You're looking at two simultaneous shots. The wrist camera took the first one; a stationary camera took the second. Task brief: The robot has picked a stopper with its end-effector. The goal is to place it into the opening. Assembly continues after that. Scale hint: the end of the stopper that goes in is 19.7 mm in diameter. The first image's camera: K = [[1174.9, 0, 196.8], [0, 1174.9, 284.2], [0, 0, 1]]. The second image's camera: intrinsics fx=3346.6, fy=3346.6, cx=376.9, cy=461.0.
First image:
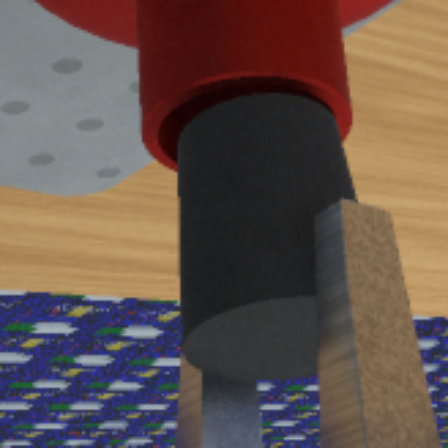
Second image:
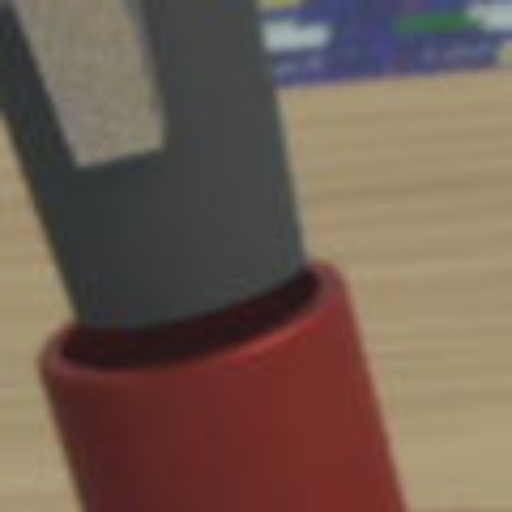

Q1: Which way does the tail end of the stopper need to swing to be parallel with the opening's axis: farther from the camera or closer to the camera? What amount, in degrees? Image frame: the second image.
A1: closer, 4°
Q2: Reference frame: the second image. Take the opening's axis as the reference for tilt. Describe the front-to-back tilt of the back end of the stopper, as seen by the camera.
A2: Leaning away from the camera
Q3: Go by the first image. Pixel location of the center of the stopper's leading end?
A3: (258, 141)
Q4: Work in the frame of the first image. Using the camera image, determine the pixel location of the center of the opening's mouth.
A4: (247, 133)
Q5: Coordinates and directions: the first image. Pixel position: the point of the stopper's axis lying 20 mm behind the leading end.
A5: (279, 303)
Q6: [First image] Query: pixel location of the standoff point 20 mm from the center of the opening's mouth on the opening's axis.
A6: (260, 297)
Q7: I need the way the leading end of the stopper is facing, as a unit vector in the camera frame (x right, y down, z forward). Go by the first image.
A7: [-0.09, -0.89, 0.44]
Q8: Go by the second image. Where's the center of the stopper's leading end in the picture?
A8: (190, 286)
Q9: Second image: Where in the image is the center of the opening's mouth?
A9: (189, 315)
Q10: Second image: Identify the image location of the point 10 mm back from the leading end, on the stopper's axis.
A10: (155, 158)
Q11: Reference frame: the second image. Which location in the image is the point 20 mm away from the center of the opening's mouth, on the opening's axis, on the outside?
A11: (116, 58)
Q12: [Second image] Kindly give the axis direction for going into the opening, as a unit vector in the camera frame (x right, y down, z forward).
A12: [0.24, 0.90, 0.35]
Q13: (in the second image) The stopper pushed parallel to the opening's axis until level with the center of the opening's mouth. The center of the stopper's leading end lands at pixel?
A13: (196, 307)
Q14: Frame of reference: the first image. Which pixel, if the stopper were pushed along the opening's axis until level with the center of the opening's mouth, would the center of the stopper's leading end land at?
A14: (256, 128)
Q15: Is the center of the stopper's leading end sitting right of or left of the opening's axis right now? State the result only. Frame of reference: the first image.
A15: right
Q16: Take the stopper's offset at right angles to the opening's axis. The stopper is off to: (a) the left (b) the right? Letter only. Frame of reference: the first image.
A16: b
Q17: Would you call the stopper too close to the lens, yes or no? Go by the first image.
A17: Yes
